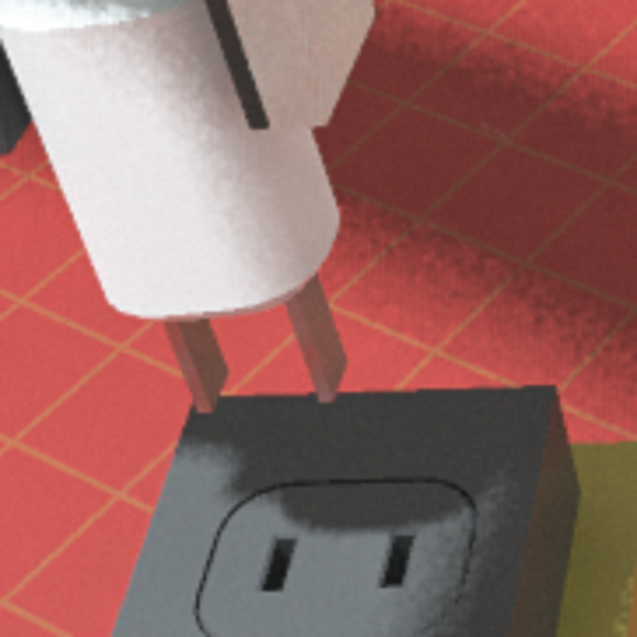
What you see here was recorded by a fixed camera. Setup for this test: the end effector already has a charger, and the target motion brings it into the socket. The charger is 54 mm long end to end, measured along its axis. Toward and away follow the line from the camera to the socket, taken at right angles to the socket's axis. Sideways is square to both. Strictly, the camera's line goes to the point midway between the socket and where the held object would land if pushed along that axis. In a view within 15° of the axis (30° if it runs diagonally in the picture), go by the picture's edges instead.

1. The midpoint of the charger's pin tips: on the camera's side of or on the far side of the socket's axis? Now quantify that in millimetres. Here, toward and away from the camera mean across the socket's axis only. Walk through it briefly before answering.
Bottom at [275, 390], socket at [338, 560]
Gap along the axis ≈ 19.8 mm
Pushed straight in, it lands at [317, 516]
Its miss has a component of 48.5 px away from the camera
Scale that way ≈ 6.79 px/mm
Offset = 48.5 / 6.79 = 7.1 mm
Answer: far side, 7.1 mm

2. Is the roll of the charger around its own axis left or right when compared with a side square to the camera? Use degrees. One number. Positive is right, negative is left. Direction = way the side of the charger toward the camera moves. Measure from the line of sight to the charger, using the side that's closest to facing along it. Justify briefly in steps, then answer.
Across its bottom, its midline runs from [208, 396] to [342, 384]
Square to the camera, that would run from [206, 416] to [342, 365]
So it's rolled about 27° left
Answer: -27

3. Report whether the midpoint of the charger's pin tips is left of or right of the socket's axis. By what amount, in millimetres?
left, 0.6 mm

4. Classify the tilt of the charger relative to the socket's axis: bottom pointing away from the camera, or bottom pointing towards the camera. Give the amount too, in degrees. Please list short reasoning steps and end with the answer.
If it were straight, the charger would be seen about 47° from end-on
It's seen about 55° from end-on
Its top leans 55 - 47 = 8° away from the camera, so its bottom points towards the camera
Answer: towards, 8 degrees

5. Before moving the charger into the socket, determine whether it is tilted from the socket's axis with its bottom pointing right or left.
right

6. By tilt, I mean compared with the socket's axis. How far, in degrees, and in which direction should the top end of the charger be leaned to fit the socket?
2° to the right

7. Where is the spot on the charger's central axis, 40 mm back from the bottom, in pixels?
[154, 66]

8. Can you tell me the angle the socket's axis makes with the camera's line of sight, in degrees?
43 degrees

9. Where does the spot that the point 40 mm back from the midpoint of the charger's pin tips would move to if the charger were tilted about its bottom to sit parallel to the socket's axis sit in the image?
[176, 93]

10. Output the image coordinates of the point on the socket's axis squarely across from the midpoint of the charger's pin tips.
[296, 434]

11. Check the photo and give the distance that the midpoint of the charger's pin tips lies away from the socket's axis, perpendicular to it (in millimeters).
7.2 mm
